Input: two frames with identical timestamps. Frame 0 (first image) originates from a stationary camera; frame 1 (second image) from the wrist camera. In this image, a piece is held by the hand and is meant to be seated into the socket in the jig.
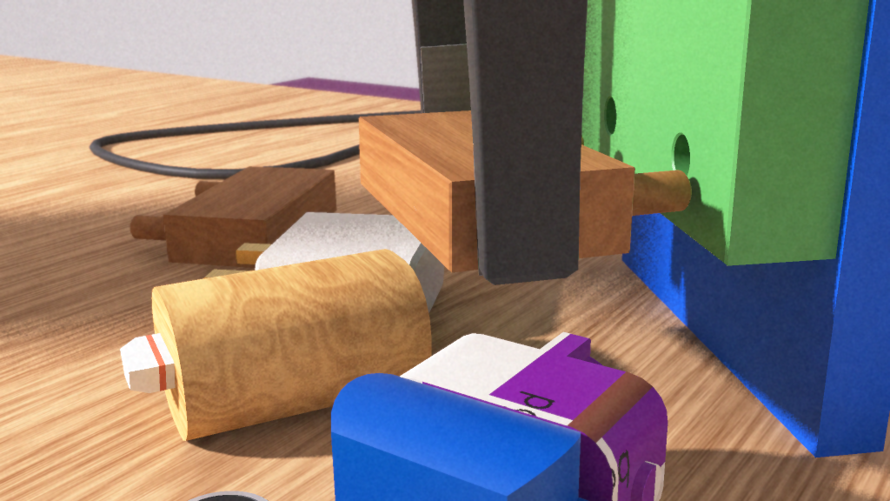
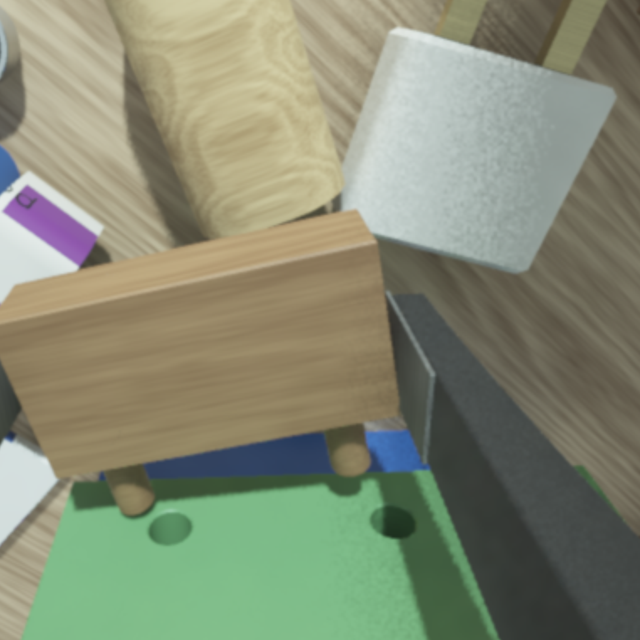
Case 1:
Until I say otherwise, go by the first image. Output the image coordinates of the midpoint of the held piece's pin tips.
(624, 165)

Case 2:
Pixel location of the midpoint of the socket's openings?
(641, 134)

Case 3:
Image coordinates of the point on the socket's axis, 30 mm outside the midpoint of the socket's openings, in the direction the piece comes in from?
(506, 140)

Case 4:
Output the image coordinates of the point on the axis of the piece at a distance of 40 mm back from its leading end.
(444, 179)

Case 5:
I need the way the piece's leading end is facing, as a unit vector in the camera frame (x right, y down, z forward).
[0.95, -0.10, 0.30]

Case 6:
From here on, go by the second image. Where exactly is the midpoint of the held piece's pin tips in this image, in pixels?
(242, 483)

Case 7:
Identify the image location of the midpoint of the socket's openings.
(280, 523)

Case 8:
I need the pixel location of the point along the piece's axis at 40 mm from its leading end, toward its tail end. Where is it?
(191, 313)

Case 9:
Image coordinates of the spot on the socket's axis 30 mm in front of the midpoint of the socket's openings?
(278, 398)

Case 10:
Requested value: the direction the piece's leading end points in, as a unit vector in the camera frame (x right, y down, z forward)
[0.23, 0.87, 0.43]

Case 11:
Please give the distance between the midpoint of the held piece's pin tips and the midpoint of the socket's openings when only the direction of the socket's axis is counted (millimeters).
6.1 mm

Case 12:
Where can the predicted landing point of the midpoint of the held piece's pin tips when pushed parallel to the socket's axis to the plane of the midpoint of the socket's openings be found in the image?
(243, 506)

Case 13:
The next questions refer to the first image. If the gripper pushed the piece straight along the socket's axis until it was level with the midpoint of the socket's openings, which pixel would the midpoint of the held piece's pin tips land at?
(652, 164)

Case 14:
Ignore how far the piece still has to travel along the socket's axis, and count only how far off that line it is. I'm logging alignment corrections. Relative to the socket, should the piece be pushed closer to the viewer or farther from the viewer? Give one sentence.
It should be pushed farther from the viewer.

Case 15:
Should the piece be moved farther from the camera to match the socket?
Yes

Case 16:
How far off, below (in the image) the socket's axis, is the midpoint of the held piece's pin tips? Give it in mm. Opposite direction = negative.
6.4

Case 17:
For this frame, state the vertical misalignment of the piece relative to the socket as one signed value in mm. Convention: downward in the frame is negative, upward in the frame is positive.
-6.4 mm

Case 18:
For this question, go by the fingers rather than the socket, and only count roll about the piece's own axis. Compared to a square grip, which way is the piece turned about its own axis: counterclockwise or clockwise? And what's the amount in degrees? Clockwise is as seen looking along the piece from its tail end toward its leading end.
counterclockwise, 1 deg

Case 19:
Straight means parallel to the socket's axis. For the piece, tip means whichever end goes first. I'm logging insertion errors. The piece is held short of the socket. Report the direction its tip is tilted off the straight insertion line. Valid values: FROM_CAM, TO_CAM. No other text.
FROM_CAM

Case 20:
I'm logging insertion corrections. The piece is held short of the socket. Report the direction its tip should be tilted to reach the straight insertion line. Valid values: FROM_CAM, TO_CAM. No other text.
TO_CAM

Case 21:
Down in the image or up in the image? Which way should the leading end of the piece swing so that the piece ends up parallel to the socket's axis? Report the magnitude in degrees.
down, 1 deg

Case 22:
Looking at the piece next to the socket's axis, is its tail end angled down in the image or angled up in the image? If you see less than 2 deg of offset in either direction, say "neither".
neither

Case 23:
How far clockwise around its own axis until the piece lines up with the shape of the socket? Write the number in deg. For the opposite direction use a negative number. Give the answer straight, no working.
1
